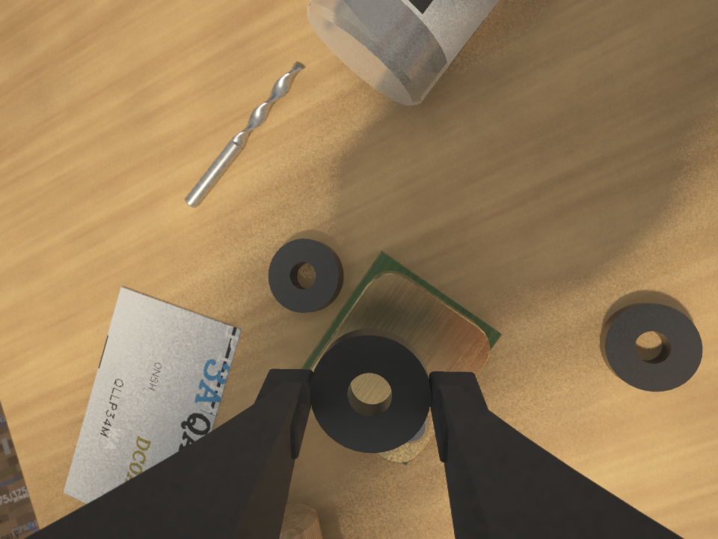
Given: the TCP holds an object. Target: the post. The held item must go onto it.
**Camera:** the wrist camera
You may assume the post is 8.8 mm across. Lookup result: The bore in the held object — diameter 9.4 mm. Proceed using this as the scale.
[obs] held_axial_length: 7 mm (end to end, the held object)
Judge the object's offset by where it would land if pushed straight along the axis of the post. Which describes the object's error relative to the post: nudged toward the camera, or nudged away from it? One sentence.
It's nudged toward the camera.
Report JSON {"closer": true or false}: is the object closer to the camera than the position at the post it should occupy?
{"closer": true}
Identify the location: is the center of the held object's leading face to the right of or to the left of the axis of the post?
Left
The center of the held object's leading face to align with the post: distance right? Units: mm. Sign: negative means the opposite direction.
8.7
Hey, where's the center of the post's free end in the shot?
(410, 427)
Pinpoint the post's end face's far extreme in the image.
(410, 441)
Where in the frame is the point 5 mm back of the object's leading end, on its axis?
(370, 391)
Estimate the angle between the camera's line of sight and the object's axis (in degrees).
19°
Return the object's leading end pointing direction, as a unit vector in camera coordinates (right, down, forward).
[0.09, -0.10, 0.99]
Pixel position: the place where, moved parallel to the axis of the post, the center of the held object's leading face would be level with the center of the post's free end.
(371, 382)
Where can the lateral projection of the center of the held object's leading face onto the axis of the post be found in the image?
(410, 429)
